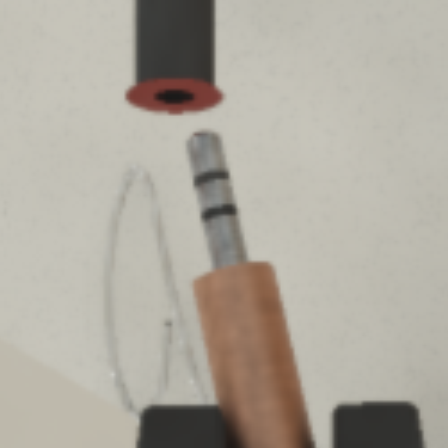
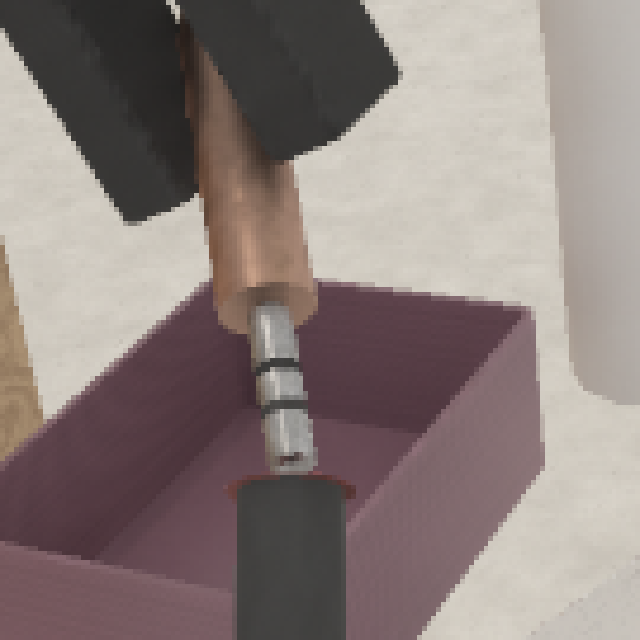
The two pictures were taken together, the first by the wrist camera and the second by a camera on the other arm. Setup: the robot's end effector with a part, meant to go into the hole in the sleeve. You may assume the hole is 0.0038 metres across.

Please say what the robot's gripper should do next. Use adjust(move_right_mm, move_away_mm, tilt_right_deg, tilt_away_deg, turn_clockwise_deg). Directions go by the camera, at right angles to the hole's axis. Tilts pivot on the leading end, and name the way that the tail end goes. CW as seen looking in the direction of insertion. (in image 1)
adjust(-2.6, -2.8, -12, 0, 0)
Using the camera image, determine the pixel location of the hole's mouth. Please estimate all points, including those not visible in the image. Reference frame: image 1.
[174, 96]
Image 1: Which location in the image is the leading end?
[201, 135]
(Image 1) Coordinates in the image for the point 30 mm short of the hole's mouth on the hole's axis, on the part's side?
[172, 417]
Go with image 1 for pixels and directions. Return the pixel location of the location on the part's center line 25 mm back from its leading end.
[258, 392]
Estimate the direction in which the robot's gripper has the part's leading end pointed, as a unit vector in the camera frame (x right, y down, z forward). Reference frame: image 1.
[-0.21, -0.92, 0.33]
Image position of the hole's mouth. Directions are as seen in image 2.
[290, 492]
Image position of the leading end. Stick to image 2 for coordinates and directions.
[293, 469]
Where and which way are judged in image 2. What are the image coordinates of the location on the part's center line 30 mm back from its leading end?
[240, 142]
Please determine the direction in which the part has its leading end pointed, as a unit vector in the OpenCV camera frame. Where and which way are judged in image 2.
[0.14, 0.88, -0.45]
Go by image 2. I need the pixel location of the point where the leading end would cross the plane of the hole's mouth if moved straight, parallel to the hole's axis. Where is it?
[293, 506]
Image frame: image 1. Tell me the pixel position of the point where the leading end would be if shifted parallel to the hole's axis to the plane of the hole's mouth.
[201, 106]
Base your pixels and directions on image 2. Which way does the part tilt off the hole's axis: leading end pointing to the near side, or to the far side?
near side
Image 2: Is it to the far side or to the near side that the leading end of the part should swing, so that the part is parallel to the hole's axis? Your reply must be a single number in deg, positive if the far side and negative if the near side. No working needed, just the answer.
8.6
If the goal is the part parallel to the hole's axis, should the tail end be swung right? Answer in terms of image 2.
yes
